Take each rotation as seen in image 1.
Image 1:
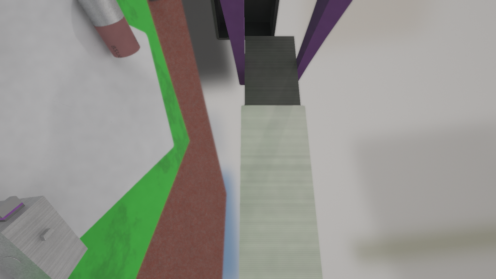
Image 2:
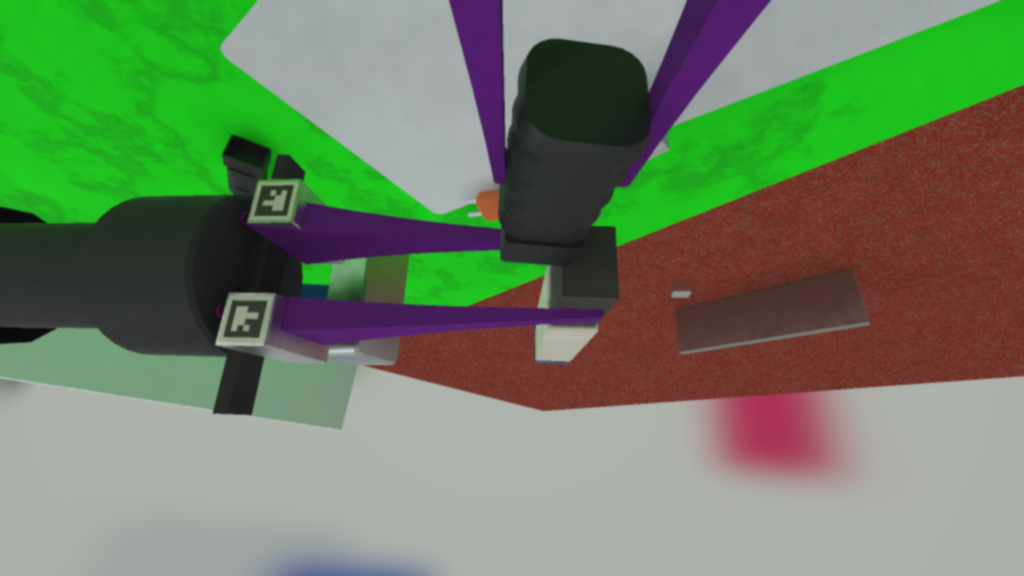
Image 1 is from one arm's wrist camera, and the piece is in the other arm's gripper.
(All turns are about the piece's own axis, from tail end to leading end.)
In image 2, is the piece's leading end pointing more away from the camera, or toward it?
away
